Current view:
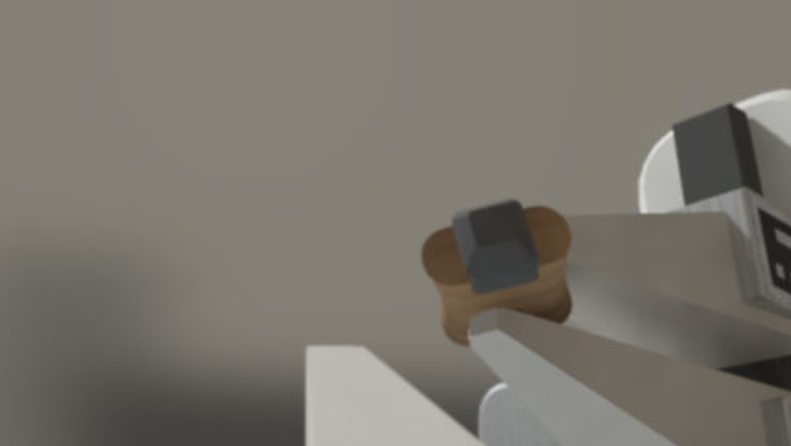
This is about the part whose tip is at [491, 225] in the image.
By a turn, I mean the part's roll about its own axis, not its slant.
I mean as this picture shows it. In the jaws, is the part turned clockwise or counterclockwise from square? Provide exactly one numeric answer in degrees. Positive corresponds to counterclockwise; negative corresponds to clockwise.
+13
